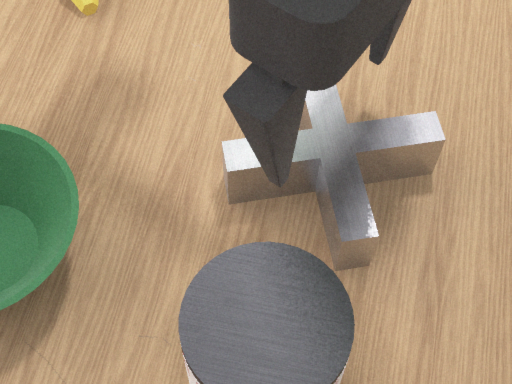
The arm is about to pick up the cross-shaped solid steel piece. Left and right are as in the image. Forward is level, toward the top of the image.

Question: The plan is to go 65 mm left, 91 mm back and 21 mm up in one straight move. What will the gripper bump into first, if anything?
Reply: Nothing
